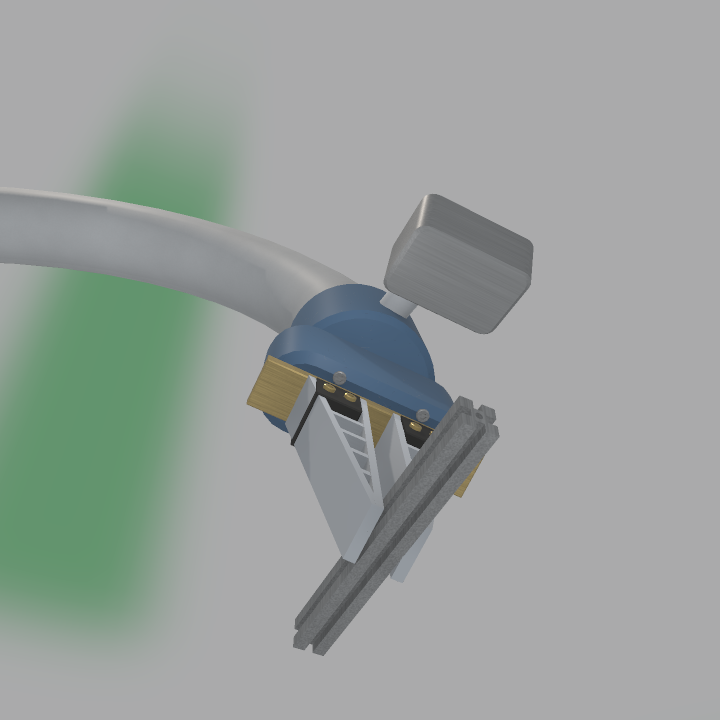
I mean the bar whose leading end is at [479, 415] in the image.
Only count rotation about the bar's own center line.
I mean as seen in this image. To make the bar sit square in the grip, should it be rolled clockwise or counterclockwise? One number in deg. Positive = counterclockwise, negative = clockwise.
-6
